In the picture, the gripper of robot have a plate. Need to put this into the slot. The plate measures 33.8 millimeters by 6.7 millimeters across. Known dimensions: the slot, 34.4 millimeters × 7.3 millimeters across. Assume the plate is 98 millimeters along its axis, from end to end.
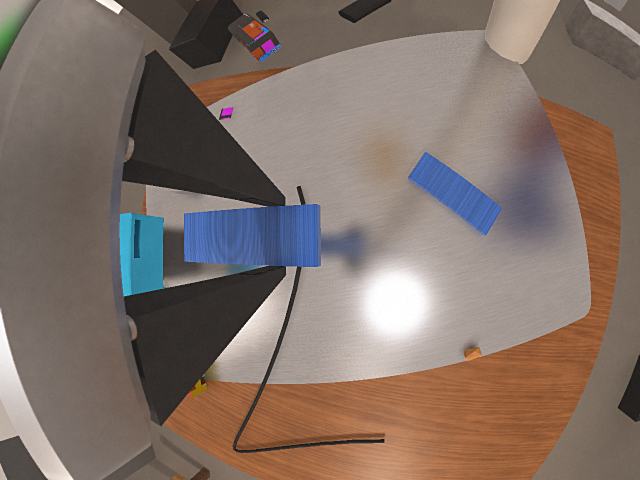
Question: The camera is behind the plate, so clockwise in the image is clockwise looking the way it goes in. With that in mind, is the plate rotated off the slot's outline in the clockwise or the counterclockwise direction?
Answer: It's rotated off in the counterclockwise direction.
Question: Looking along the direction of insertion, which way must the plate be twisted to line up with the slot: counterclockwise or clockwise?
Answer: clockwise
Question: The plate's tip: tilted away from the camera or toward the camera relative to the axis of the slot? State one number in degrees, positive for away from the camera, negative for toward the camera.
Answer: 0
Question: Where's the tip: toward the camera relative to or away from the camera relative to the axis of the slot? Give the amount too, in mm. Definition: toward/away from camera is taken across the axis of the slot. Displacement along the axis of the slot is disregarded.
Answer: Toward, 4.3 mm
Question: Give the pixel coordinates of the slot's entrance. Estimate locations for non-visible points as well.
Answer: [137, 238]
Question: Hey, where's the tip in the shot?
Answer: [186, 237]
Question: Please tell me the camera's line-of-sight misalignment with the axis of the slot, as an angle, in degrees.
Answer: 34°
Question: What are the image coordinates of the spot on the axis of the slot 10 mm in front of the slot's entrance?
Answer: [143, 238]
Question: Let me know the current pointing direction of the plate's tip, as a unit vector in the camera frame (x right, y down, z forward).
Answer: [-0.96, 0.01, 0.27]
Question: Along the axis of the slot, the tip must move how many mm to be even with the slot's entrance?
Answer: 72.8 mm
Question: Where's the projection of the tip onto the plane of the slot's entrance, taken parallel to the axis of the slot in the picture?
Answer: [133, 238]
